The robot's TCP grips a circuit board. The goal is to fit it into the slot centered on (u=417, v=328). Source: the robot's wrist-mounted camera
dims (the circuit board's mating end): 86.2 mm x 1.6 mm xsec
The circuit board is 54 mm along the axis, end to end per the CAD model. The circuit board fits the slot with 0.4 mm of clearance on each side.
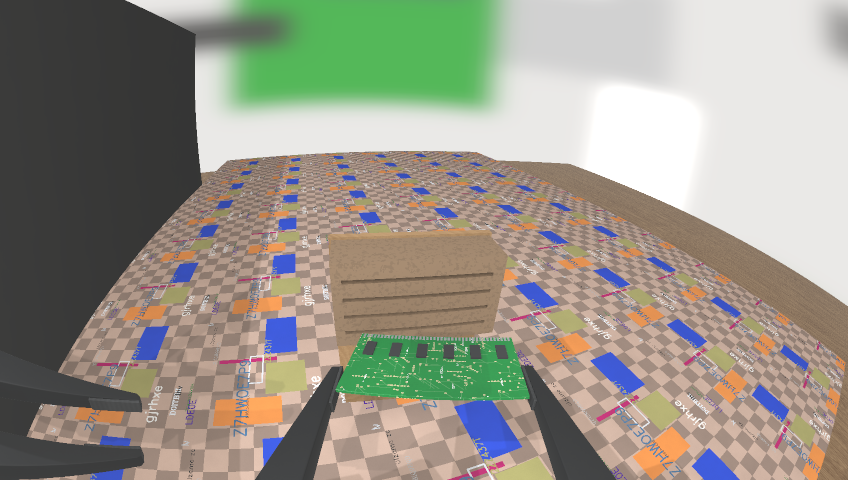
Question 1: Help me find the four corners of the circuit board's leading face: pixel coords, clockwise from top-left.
[365, 333], [507, 337], [507, 339], [365, 335]
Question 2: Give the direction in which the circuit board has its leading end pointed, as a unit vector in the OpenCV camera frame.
[0.07, -0.23, 0.97]
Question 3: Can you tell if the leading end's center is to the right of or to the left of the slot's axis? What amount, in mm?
Right, 8.6 mm
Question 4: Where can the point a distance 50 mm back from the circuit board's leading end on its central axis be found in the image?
[431, 392]
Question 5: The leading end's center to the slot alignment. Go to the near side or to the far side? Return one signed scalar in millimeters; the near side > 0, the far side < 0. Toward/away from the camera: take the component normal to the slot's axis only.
-1.0
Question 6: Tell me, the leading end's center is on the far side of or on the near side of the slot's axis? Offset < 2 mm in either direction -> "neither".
neither
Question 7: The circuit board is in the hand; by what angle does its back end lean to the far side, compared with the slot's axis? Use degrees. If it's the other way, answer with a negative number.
-15
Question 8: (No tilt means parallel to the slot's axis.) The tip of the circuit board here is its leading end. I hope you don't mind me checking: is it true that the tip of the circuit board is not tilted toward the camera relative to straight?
Yes
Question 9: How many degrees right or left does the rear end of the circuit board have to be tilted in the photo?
12° right.
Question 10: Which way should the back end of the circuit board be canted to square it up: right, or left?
It should be canted right.
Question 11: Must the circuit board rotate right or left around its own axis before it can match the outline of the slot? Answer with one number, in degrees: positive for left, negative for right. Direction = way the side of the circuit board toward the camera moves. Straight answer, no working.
-3
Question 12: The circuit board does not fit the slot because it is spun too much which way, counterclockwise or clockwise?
counterclockwise
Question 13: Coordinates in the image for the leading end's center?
[436, 337]
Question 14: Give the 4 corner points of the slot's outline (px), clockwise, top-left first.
[347, 331], [482, 320], [482, 323], [347, 334]
